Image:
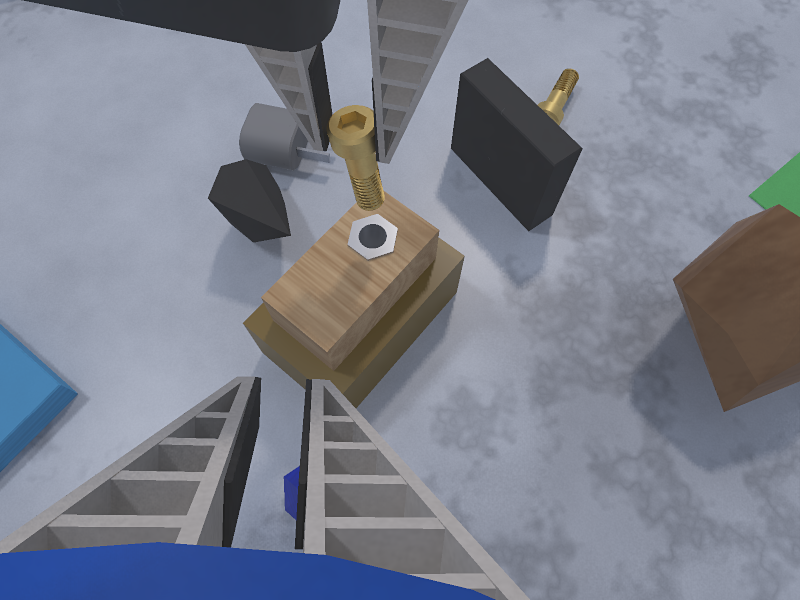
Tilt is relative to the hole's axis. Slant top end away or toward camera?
toward
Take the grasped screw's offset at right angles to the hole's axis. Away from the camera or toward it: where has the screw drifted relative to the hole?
Away from it
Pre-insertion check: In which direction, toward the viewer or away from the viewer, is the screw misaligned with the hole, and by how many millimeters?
Away from the viewer, 0.9 mm
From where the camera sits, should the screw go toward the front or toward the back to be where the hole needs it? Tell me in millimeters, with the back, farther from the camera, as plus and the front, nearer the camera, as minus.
-0.9 mm
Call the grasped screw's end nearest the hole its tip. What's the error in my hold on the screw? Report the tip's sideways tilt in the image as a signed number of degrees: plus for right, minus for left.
6°
